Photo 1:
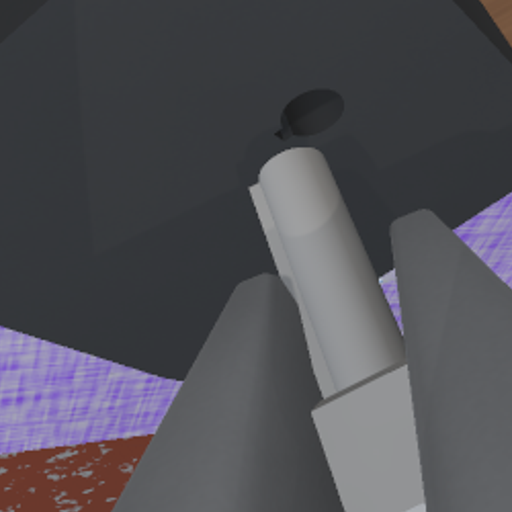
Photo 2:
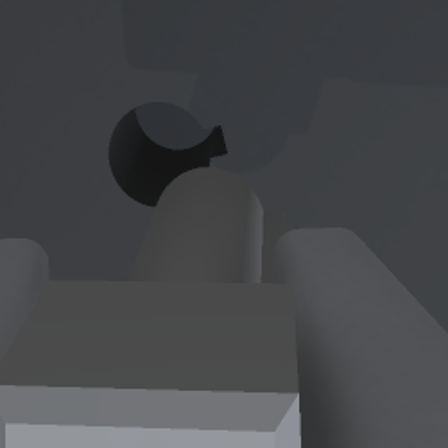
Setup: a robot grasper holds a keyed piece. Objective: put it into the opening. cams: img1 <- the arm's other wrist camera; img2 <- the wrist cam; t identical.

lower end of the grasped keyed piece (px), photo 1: (292, 170)
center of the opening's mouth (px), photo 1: (312, 113)
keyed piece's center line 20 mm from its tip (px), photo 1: (345, 302)
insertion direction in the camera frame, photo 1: [-0.26, -0.70, 0.67]
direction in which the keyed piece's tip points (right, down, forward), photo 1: [-0.28, -0.71, 0.65]
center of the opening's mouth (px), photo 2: (159, 154)
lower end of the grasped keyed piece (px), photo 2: (209, 225)
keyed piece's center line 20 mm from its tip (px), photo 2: (191, 320)
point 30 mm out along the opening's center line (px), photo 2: (113, 278)
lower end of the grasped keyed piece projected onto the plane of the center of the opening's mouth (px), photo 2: (214, 190)
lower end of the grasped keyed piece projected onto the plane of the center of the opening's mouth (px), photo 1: (272, 118)
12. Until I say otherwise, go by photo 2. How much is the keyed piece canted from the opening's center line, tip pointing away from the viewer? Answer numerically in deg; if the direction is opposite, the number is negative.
1
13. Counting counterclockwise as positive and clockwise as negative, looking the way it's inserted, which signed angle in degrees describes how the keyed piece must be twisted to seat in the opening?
12°
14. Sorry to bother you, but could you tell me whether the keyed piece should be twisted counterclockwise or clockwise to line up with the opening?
Counterclockwise
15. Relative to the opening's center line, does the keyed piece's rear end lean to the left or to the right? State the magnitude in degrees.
1° left
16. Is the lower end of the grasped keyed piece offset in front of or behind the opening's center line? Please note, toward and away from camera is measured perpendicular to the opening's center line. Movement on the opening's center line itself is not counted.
behind
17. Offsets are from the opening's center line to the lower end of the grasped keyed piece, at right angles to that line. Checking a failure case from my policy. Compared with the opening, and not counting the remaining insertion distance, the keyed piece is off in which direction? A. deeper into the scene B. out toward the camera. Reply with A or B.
A
